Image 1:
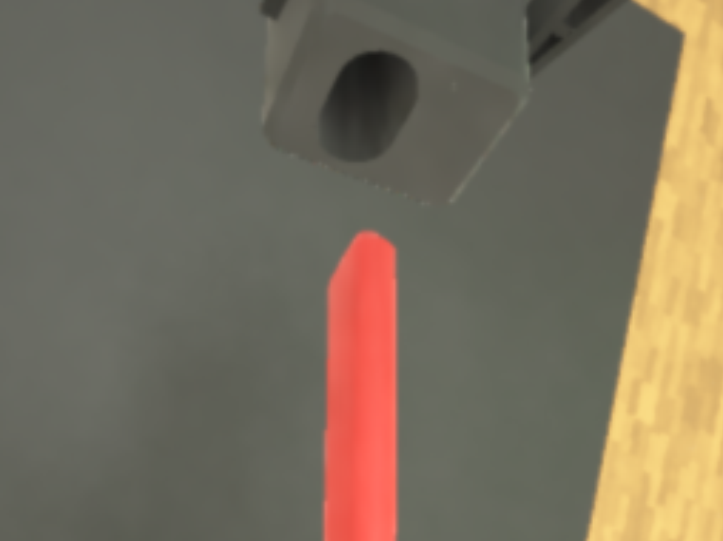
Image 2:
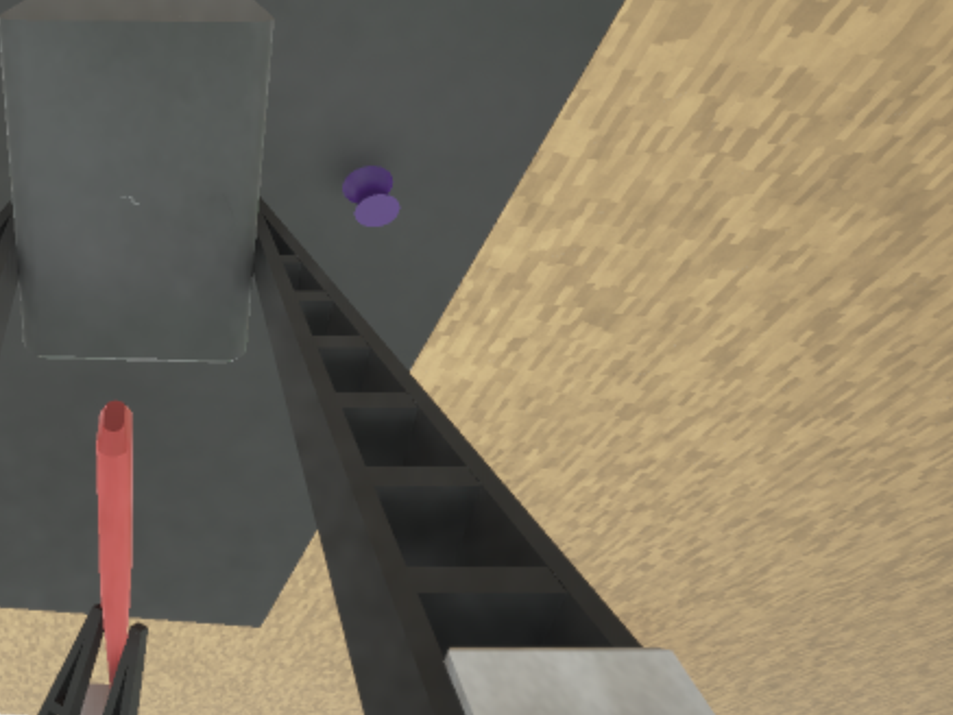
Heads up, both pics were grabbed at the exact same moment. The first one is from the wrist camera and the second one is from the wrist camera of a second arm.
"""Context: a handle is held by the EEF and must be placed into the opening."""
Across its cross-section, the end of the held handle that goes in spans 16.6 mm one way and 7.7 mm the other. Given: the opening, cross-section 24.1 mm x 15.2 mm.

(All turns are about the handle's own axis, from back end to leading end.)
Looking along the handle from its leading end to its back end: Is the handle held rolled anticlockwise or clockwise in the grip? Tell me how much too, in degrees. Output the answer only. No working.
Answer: anticlockwise, 25°
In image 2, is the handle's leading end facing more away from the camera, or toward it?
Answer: toward
